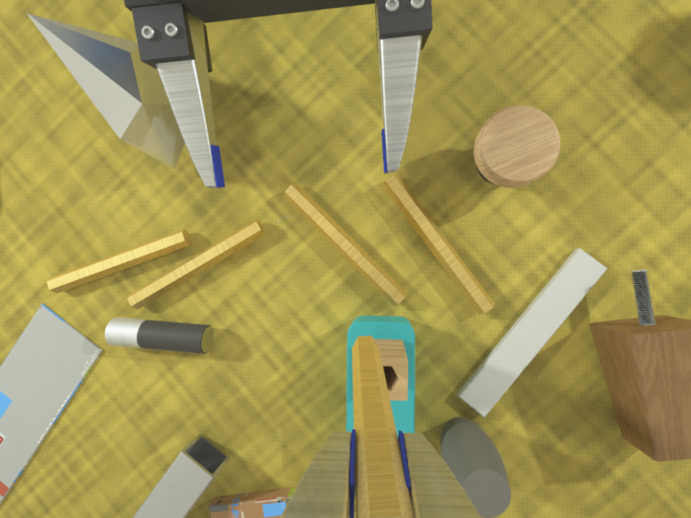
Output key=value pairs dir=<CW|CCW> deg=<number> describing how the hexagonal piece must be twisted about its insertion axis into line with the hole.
dir=CW deg=4.7
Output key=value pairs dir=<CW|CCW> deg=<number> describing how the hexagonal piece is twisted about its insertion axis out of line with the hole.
dir=CCW deg=4.7
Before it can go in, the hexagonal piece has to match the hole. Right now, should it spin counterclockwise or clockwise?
clockwise
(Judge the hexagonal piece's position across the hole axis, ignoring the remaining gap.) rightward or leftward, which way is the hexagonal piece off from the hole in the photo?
leftward
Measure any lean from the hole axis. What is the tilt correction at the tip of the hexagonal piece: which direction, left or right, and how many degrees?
Right, 5.2°
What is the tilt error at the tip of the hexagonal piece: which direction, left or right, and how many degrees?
Left, 5.2°
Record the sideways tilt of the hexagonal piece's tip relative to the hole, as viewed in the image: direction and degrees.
Left, 5.2°
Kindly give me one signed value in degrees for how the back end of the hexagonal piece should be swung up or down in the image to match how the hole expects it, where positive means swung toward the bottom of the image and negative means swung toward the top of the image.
-9.7°
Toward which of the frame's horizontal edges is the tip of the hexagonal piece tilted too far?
Toward the top edge
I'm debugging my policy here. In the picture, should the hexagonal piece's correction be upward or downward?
Downward
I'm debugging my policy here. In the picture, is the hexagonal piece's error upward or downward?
Upward
